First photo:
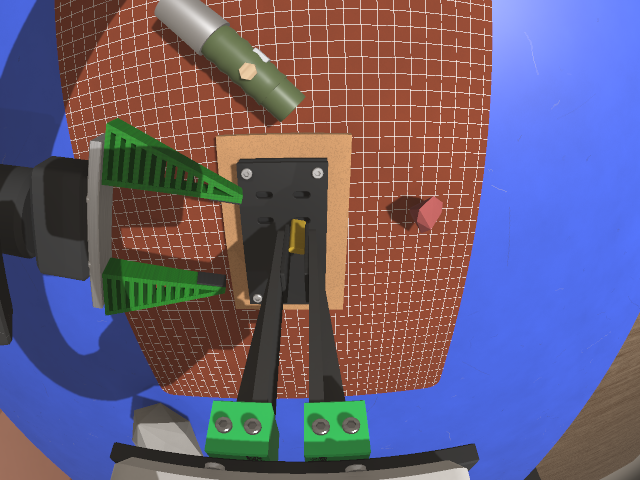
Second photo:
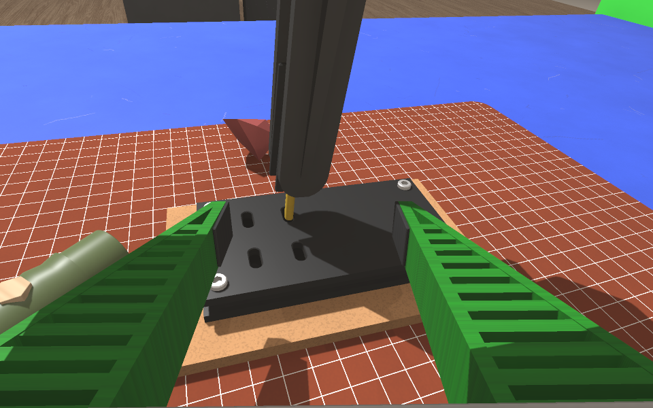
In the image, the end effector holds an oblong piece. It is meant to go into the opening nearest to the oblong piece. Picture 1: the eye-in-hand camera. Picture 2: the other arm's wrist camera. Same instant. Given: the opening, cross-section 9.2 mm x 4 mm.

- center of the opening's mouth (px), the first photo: (301, 220)
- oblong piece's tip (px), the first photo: (298, 222)
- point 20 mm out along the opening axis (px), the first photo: (301, 237)
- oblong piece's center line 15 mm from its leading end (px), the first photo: (297, 236)
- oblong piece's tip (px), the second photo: (288, 213)
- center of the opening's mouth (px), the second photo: (287, 214)
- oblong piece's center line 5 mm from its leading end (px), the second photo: (289, 203)
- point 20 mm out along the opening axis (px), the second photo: (287, 170)
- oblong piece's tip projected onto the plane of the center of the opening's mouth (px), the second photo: (288, 216)
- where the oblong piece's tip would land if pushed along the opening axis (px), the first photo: (298, 221)

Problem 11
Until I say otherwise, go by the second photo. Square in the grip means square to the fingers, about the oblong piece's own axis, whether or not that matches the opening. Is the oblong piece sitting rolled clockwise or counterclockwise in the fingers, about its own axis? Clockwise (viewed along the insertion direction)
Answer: clockwise

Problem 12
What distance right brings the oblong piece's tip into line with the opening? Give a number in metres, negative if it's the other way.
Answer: -0.0005

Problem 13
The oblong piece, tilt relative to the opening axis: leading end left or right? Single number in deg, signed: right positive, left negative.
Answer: -4

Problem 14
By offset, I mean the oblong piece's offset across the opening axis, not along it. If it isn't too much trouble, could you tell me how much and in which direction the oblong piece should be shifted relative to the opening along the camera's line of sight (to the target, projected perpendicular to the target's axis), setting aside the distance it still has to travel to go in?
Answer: 1.7 mm away from the camera

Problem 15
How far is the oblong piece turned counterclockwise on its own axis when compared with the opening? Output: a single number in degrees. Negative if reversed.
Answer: -11

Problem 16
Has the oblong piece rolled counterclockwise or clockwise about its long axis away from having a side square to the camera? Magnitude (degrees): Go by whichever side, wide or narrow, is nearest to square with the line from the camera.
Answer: 3 degrees counterclockwise
